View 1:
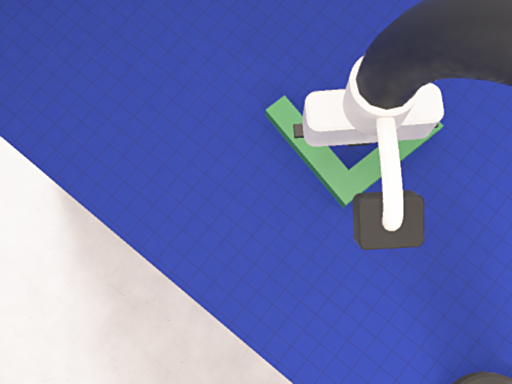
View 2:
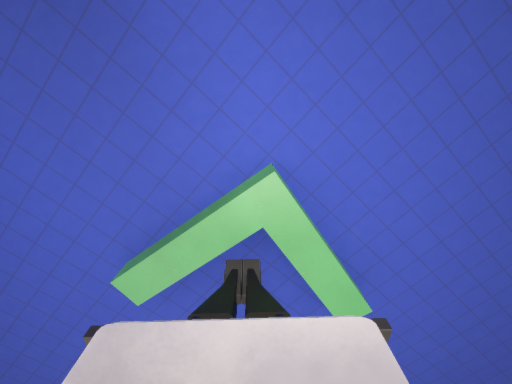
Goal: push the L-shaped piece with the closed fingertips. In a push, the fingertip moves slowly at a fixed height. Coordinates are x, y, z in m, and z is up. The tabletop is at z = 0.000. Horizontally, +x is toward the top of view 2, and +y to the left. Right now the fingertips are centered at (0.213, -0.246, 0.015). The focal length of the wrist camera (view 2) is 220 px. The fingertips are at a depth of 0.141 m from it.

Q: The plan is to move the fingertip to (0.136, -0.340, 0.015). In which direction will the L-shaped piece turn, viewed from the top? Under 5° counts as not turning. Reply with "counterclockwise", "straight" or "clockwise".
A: straight

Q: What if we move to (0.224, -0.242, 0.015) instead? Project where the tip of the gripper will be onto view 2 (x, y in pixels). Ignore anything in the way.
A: (236, 249)

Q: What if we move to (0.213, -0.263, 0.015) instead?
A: (270, 262)

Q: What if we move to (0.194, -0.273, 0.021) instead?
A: (285, 293)

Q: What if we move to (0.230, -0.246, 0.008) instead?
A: (243, 234)
